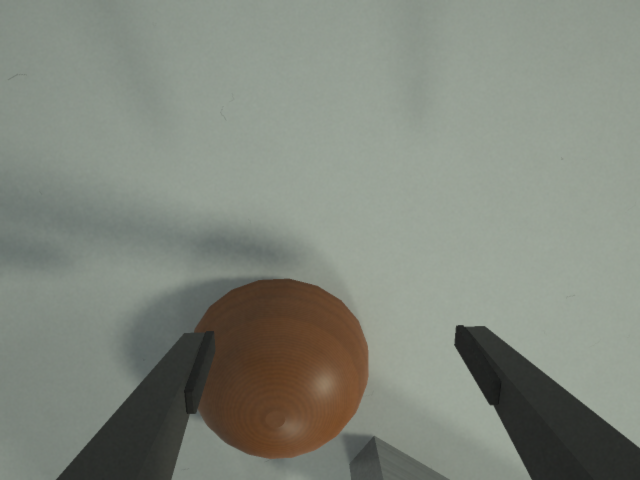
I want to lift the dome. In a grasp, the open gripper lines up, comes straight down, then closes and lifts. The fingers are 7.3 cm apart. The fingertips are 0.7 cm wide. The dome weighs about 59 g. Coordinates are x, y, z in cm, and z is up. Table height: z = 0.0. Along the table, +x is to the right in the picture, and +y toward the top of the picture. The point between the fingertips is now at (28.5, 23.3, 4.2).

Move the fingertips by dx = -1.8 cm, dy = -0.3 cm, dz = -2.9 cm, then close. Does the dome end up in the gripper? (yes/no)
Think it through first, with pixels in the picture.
Open fingertips: (179, 307) and (382, 303)
Their height above the table: 1.3 cm
Way in: clear.
The fingers overlap it by 1.1 cm from their tips.
They meet a corner or a slope.
That's too steep for friction to hold.
Answer: no
